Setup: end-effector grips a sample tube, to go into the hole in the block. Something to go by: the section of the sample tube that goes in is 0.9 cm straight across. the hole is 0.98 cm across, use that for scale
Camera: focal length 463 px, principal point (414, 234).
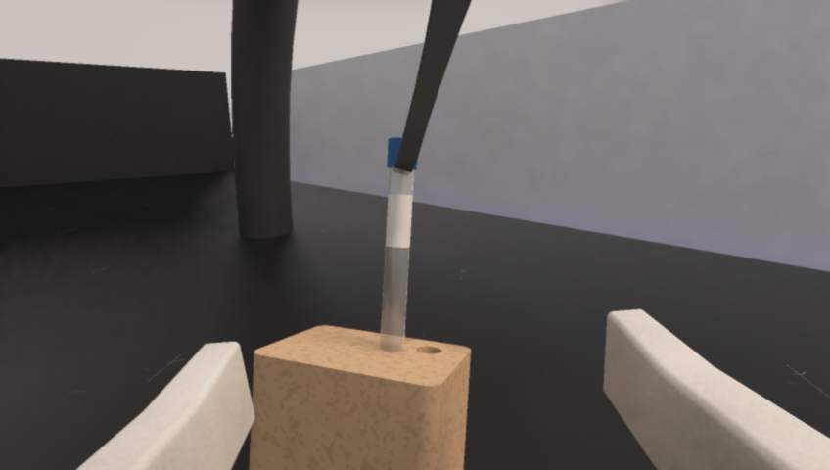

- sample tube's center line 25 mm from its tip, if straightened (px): (395, 282)
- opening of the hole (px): (429, 350)
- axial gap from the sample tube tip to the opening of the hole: 0.01 cm
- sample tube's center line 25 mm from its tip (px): (395, 282)
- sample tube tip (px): (391, 348)
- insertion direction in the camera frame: [-0.06, 1.00, 0.04]
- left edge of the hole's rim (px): (416, 349)
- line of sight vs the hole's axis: 74°
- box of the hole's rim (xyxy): [416, 346, 441, 353]
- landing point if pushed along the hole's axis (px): (391, 348)
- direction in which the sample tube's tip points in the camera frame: [-0.06, 1.00, 0.04]
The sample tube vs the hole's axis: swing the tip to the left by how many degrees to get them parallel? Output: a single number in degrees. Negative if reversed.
0
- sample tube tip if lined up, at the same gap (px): (429, 349)
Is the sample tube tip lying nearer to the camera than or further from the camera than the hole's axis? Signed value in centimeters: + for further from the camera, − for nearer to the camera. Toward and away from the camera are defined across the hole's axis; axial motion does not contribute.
-0.12
